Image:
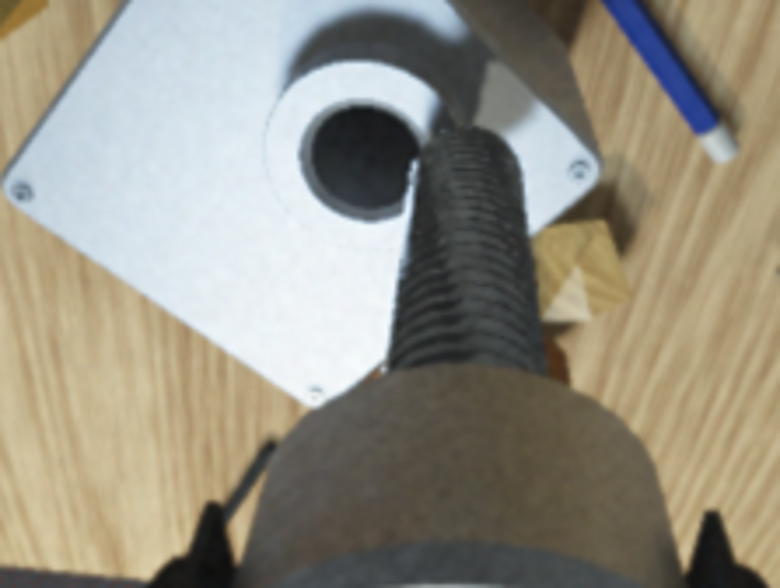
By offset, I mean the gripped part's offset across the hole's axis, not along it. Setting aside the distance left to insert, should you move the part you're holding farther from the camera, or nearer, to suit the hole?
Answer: Farther
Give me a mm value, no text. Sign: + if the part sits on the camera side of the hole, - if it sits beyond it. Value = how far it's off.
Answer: 3.5
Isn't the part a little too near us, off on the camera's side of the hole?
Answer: Yes
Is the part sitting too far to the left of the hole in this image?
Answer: No
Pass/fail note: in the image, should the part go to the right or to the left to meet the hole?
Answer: To the left
